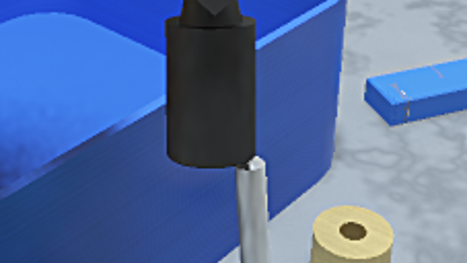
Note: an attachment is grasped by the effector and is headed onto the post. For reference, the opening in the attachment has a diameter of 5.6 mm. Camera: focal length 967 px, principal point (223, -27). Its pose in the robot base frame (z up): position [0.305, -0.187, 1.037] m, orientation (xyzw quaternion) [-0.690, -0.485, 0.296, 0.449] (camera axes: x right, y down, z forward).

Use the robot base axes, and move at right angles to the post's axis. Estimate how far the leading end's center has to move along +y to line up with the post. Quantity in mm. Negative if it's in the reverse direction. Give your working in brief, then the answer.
Move right ≈ 6.1 mm, along [0.32, 0.94, 0.08]
Move farther from the camera ≈ 4.3 mm, along [-0.91, 0.33, -0.24]
y: 6.1 × 0.94 + 4.3 × 0.33 = 7.2 mm
Answer: 7.2

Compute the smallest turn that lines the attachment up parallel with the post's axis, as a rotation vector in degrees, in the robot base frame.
[4, 2, 1]

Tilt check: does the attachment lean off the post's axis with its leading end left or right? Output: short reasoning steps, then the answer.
Leading end at (211, 154)
20 mm back along its center line: (210, 33)
If it were straight, that would be at (203, 35)
The difference has a component of 7.5 px right
At about 6.29 px/mm, that's 7.5 / 6.29 = 1.2 mm
Its back end leans asin(1.2 / 20) = 3° that way, so its leading end points left
Answer: left

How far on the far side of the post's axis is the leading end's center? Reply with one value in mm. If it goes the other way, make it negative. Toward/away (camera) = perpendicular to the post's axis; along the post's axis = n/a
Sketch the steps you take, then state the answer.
Leading end at (211, 154), post at (249, 158)
Gap along the axis ≈ 3.0 mm
Pushed straight on, it lands at (212, 171)
Its miss has a component of 10.2 px closer to the camera
Scale that way ≈ 2.36 px/mm
Offset = 10.2 / 2.36 = 4.3 mm
Answer: -4.3

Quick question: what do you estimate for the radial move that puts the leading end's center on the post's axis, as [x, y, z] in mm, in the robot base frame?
[-2.0, 7.2, -0.5]
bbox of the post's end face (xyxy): [238, 155, 259, 163]
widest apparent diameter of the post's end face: 21 px
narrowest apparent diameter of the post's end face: 8 px
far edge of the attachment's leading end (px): (211, 140)
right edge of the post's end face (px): (259, 158)
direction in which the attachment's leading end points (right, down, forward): [0.00, 0.99, 0.13]
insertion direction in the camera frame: [0.06, 0.98, 0.20]
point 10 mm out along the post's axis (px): (245, 102)
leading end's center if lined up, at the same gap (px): (248, 142)
